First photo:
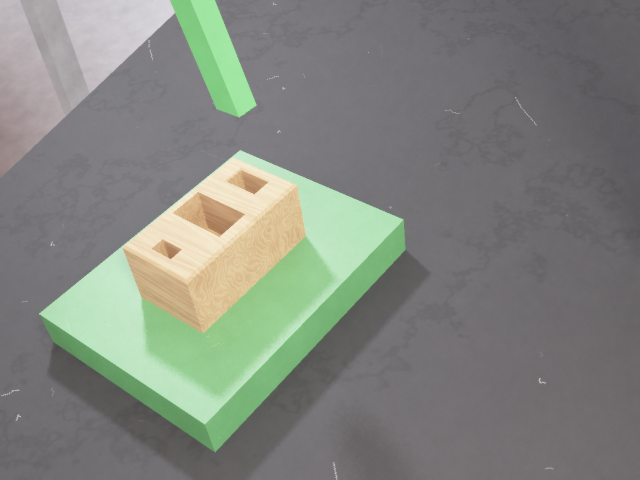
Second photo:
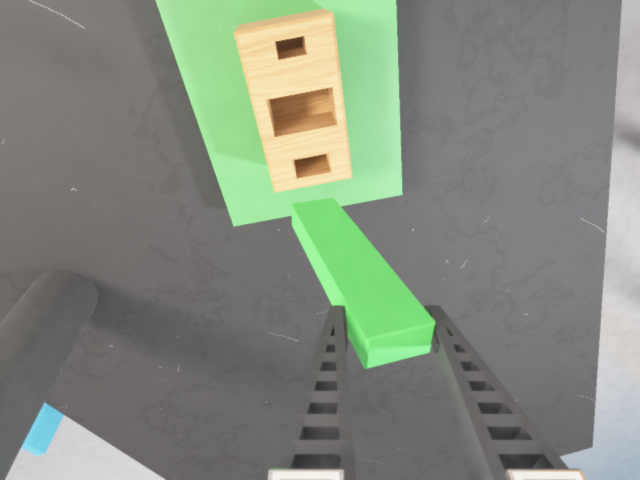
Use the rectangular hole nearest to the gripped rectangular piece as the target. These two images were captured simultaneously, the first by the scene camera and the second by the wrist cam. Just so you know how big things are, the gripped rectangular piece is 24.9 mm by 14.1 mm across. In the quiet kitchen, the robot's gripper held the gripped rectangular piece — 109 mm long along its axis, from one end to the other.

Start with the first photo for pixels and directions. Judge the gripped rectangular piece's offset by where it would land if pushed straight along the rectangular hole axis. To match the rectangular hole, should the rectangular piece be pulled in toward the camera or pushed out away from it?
Pushed out
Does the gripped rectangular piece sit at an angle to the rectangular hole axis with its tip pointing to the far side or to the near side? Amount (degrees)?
near side, 7 degrees
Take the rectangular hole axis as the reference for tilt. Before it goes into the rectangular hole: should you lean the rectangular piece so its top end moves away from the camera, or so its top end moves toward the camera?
toward
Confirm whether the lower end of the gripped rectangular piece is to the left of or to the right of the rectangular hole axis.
right
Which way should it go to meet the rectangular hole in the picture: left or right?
Left
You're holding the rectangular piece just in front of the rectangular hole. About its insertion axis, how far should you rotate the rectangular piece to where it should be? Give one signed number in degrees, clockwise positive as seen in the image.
-9°
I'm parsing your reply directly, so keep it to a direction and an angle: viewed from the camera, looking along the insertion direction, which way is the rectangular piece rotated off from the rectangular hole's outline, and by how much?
clockwise 9°
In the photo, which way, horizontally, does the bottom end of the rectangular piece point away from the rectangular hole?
Right
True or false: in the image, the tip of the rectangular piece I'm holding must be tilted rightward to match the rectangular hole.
False
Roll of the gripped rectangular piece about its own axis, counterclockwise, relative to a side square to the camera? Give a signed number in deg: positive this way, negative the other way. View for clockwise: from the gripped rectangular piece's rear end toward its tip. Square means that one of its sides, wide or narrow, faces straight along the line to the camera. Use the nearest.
27
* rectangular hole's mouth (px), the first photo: x=247, y=180
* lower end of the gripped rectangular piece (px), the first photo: x=236, y=108
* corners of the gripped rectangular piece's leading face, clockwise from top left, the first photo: x=218, y=109, x=233, y=99, x=255, y=106, x=239, y=117
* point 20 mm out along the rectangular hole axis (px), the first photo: x=242, y=157
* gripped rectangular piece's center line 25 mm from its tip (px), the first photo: x=222, y=73
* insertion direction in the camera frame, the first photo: [0.11, 0.72, 0.69]
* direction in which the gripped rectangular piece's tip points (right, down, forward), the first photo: [0.29, 0.75, 0.59]
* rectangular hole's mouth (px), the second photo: x=312, y=166
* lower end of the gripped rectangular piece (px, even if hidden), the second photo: x=312, y=211
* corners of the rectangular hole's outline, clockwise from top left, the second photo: x=292, y=160, x=328, y=153, x=331, y=172, x=296, y=179
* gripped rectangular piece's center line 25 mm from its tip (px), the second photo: x=325, y=231
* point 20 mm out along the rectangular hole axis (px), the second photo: x=314, y=178
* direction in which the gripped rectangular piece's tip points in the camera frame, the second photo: [-0.29, -0.48, 0.83]
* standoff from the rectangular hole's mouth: 61 mm
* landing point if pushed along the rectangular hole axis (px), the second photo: x=305, y=168
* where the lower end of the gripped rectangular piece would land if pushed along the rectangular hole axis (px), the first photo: x=253, y=183
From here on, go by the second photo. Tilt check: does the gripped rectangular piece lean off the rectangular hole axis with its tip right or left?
left
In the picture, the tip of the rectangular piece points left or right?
left
